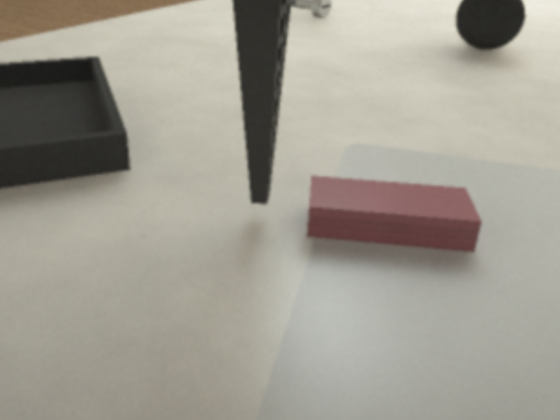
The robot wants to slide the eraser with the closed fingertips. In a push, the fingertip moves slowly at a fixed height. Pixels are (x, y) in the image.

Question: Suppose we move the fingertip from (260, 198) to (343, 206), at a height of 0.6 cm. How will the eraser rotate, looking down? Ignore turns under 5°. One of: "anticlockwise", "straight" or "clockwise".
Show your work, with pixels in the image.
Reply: In the image, it goes mostly right.
The center of mass is at (388, 211).
The push's line passes through the center of mass.
Pushing right, through the center of mass, slides it with almost no turn.
Answer: straight
